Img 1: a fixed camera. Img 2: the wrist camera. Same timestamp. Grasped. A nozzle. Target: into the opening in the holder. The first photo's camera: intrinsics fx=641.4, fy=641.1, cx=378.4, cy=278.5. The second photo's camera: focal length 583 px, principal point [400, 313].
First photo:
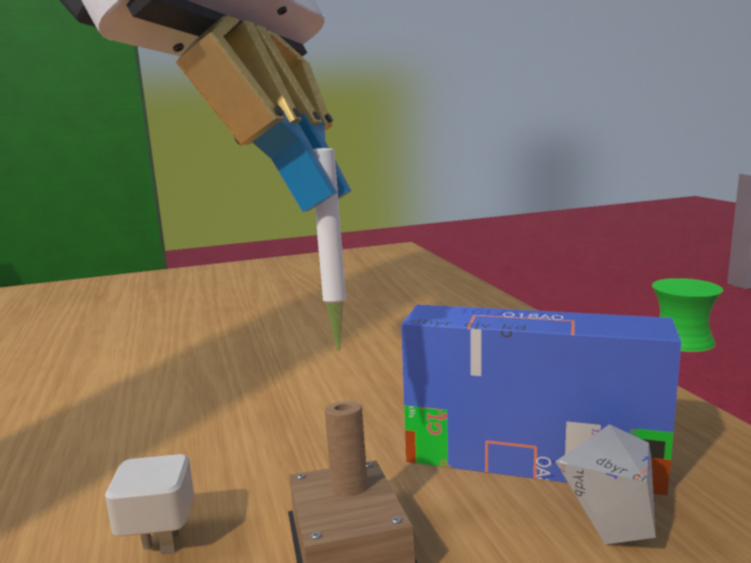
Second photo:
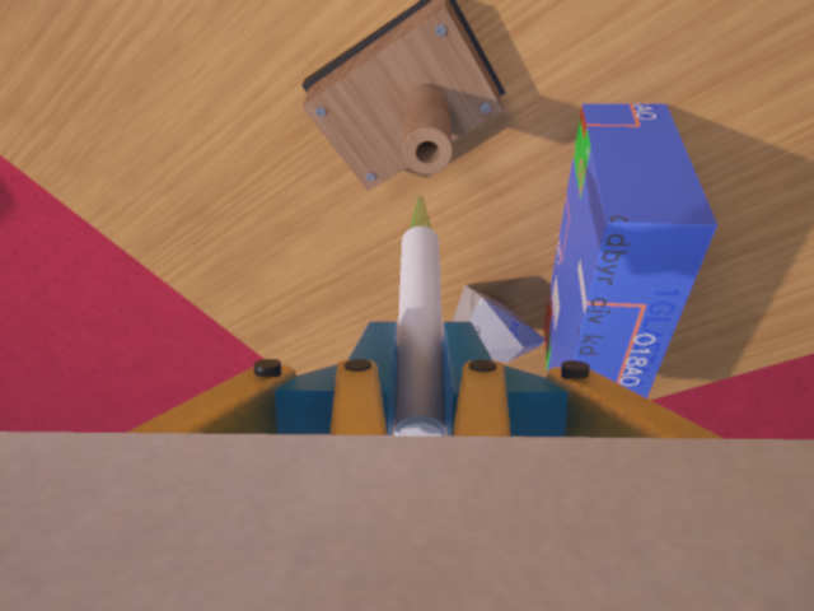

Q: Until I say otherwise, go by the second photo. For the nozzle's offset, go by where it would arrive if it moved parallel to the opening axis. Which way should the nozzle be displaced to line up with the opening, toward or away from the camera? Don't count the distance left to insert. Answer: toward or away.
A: toward
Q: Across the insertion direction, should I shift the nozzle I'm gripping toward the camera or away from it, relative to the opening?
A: I should shift it toward the camera.
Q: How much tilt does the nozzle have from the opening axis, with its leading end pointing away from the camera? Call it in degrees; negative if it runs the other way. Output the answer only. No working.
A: 0
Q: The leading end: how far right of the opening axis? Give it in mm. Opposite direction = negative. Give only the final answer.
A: -2
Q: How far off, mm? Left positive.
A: 2 mm
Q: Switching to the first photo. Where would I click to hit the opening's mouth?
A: [343, 407]
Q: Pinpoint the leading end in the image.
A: [338, 350]
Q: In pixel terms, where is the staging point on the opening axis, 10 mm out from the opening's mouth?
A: [341, 387]
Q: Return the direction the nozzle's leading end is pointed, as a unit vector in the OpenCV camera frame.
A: [0.07, 0.98, 0.16]
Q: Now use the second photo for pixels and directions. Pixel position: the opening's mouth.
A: [427, 152]
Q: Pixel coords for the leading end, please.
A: [420, 197]
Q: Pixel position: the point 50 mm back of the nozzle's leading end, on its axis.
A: [420, 300]
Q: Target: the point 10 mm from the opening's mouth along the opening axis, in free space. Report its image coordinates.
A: [427, 166]
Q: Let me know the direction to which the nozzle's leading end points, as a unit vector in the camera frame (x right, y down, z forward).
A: [0.03, -0.67, 0.74]
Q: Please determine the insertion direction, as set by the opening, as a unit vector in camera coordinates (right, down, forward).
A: [0.03, -0.67, 0.74]
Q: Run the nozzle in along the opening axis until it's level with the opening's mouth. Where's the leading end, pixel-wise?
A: [420, 155]
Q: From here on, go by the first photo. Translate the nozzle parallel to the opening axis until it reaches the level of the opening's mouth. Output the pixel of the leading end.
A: [343, 409]
